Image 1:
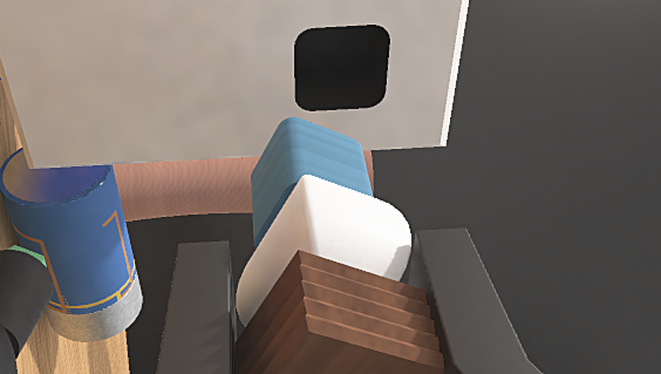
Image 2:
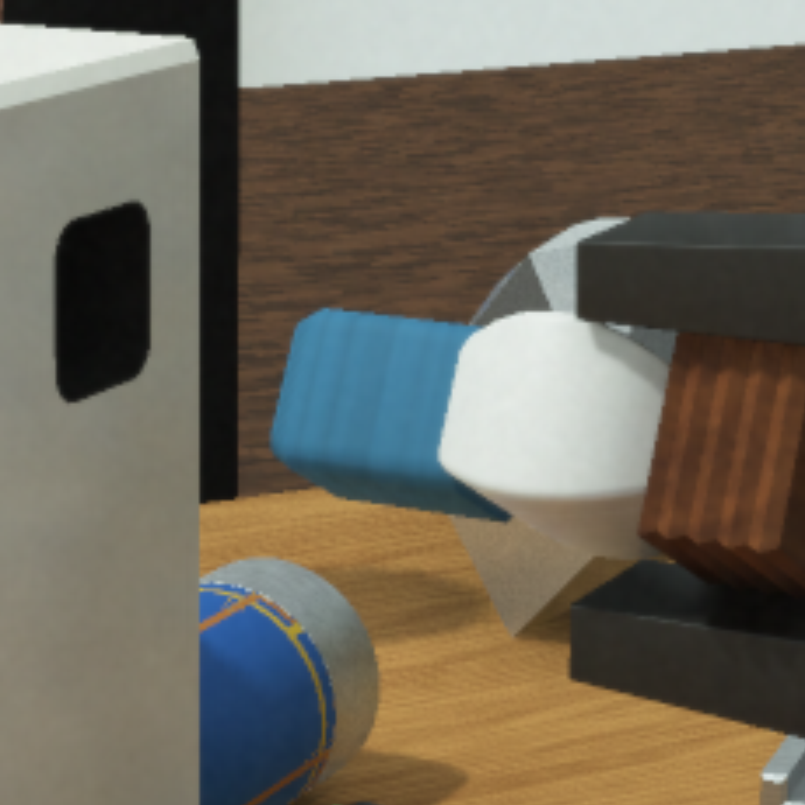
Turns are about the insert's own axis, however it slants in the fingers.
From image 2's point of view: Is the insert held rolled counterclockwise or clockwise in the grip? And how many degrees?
clockwise, 27 degrees
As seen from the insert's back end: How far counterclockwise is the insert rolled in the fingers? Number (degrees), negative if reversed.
-27
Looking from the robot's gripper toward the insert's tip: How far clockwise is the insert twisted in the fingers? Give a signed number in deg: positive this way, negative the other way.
27
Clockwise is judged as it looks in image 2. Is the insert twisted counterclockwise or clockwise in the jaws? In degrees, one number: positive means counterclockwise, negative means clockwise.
-27
